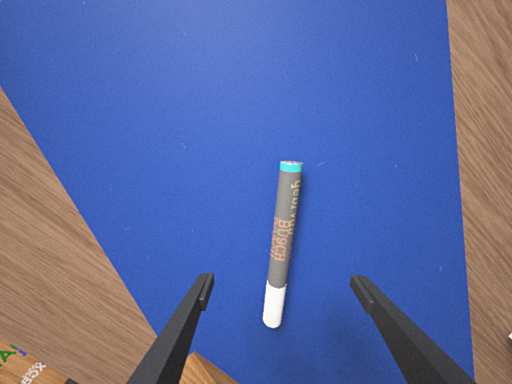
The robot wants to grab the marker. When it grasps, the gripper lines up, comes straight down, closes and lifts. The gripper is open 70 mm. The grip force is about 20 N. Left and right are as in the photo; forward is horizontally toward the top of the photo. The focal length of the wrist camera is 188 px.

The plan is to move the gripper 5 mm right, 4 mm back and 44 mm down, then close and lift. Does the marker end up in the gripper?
No.

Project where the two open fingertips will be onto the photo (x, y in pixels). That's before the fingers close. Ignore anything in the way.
(235, 240) and (329, 241)

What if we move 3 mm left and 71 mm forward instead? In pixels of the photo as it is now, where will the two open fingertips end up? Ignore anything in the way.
(197, 136) and (365, 134)
